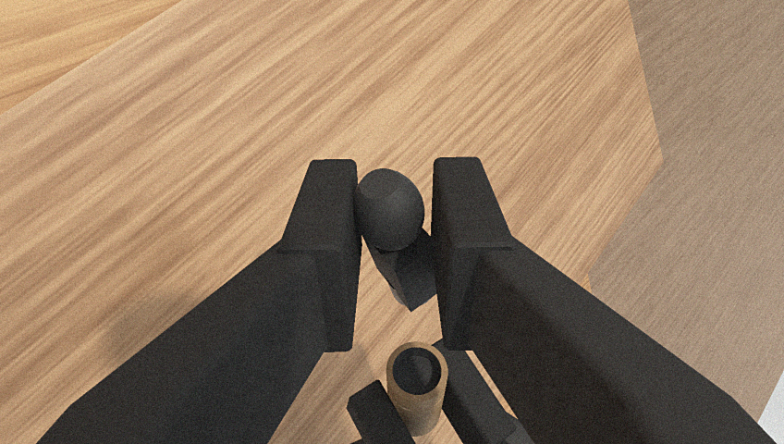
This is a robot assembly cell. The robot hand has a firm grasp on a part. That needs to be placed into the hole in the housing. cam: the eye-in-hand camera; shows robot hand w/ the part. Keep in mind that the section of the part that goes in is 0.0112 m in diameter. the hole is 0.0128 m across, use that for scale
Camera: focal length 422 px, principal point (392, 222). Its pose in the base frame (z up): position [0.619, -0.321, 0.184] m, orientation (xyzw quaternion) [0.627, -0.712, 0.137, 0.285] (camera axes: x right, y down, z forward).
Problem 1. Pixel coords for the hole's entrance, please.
(416, 370)
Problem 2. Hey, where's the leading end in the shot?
(413, 287)
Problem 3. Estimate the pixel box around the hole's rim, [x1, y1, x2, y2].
[392, 347, 441, 394]
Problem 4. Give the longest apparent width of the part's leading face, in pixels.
42 px
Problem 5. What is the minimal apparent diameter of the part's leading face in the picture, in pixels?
37 px
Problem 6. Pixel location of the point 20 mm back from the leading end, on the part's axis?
(399, 244)
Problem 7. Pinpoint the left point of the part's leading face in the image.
(393, 287)
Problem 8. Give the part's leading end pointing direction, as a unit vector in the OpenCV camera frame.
[0.19, 0.58, 0.79]
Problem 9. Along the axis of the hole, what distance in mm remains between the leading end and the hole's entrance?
17.0 mm
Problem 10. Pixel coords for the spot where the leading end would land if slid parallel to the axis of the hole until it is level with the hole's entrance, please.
(412, 321)
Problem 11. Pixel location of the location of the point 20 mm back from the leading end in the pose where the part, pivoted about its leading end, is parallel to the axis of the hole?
(415, 236)
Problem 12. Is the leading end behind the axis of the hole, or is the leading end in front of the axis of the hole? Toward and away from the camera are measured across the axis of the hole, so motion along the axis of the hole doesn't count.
behind
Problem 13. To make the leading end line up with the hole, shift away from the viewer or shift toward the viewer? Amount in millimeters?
toward, 14.1 mm
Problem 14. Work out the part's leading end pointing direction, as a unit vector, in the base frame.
[-0.76, -0.49, -0.43]
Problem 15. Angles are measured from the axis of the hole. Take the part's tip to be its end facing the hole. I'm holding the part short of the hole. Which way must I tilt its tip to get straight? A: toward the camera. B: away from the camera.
A
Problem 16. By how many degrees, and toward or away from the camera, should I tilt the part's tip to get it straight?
7 degrees, toward the camera.
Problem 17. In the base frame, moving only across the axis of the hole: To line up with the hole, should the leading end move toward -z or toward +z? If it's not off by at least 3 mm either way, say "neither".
+z
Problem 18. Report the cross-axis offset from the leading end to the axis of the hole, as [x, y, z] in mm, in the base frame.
[-7.9, 6.6, 9.7]
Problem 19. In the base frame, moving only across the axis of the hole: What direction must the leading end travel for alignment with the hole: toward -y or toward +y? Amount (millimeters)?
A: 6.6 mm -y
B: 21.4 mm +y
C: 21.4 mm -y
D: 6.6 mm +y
D
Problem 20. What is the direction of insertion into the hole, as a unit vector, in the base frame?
[-0.83, -0.30, -0.47]
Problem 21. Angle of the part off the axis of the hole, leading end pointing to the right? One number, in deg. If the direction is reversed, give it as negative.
10
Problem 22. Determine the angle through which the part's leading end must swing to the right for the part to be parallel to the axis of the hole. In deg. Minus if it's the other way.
-10
